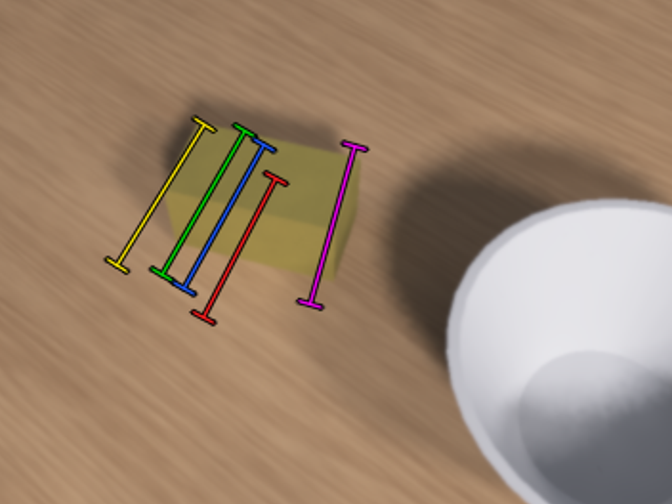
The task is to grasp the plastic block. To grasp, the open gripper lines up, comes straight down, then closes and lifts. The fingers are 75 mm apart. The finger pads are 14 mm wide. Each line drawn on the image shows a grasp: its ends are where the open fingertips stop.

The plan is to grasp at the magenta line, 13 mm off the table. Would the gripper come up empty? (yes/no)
no
